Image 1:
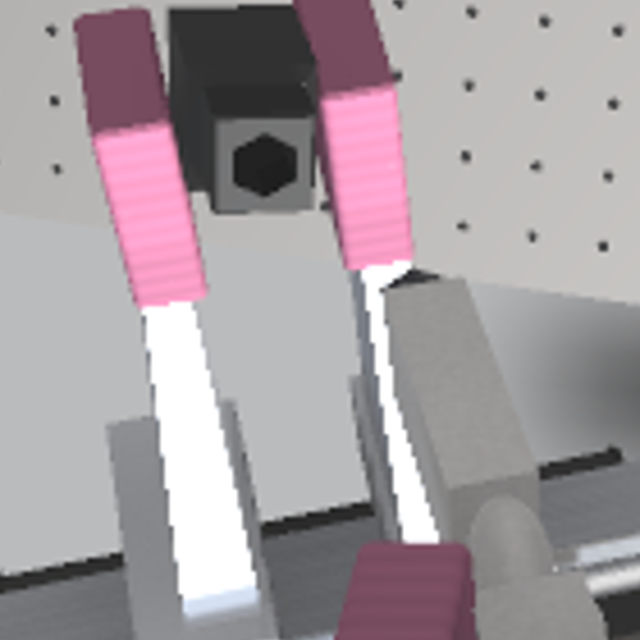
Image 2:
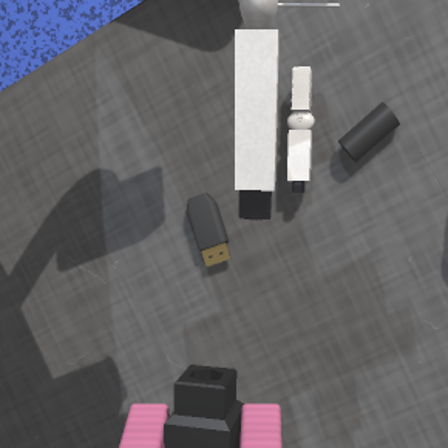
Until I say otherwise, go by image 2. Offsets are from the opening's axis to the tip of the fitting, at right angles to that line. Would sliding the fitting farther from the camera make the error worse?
Yes
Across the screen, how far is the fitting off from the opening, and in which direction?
8 mm to the right
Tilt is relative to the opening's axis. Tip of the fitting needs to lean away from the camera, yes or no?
No
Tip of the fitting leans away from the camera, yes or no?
Yes
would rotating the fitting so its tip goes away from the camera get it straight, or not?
no
